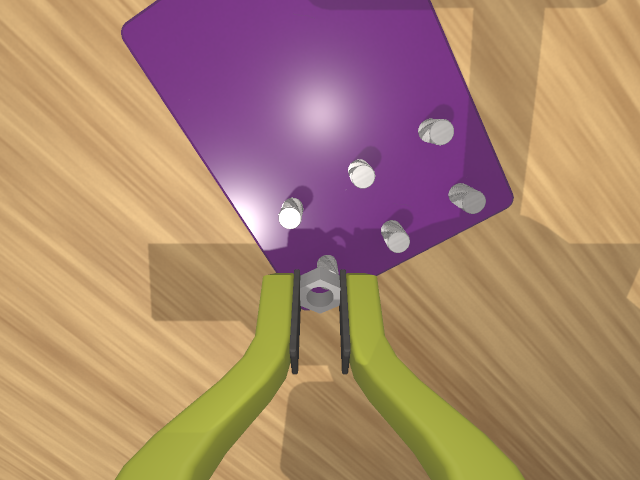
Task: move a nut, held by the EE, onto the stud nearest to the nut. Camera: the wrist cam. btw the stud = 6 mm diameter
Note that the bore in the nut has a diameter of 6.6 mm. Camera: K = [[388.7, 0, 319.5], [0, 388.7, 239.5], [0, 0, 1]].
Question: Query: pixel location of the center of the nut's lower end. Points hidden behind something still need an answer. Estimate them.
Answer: (319, 283)
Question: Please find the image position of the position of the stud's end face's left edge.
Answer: (316, 280)
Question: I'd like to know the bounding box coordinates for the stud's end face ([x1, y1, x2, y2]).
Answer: [317, 269, 338, 289]
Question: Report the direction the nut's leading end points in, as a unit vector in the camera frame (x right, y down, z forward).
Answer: [-0.01, -0.56, 0.83]
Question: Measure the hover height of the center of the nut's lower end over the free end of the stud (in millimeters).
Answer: 4
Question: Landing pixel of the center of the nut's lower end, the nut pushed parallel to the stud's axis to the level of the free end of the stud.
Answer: (319, 276)
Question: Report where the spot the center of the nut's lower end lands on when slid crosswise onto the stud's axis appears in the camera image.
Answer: (328, 286)
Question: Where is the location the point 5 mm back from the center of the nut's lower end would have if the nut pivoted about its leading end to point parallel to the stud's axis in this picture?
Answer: (319, 292)
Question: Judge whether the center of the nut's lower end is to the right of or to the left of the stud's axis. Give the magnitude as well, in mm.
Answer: 2 mm left
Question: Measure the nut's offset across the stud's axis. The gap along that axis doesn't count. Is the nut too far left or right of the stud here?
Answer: left
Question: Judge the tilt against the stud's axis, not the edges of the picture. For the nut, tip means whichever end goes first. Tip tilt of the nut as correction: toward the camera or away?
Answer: As correction, the tip should be tilted 16° away from the camera.
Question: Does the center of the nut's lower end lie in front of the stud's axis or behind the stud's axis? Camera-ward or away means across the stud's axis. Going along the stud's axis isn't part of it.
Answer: In front
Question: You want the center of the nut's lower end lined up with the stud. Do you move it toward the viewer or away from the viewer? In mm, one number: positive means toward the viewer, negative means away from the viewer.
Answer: -1
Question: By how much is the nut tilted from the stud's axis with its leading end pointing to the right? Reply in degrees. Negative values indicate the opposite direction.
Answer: 0
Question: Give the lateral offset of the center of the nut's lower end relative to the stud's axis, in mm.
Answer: 2
